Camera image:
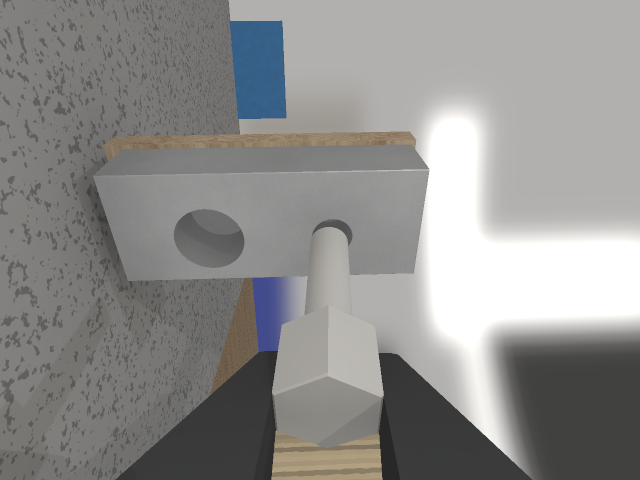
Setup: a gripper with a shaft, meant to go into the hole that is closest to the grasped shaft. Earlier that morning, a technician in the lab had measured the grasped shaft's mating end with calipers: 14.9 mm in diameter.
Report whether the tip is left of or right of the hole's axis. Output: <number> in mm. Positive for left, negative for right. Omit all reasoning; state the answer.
1.5
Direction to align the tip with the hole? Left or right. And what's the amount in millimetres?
Right, 1.5 mm
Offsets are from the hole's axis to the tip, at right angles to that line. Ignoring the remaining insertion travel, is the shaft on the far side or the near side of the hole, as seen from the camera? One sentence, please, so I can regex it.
It is on the near side.
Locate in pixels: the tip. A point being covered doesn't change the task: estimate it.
(329, 240)
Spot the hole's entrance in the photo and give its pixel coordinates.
(332, 236)
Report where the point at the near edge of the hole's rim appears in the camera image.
(330, 219)
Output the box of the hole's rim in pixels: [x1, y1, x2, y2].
[312, 219, 352, 253]
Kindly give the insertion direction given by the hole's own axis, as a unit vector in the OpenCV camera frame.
[-0.04, -0.53, 0.85]
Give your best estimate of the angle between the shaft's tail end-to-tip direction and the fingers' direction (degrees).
0°
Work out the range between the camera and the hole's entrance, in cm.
16.9 cm
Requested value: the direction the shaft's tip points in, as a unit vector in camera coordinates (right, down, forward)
[0.03, -0.54, 0.84]
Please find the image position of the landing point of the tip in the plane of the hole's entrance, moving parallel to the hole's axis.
(327, 226)
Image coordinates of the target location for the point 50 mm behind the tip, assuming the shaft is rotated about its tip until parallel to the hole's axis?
(339, 331)
